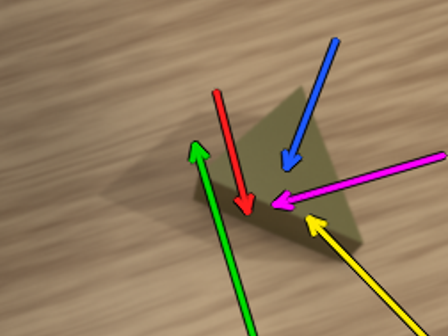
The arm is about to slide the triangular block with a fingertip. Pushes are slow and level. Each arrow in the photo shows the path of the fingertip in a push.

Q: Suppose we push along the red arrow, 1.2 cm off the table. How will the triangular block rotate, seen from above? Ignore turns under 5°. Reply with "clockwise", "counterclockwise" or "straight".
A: counterclockwise
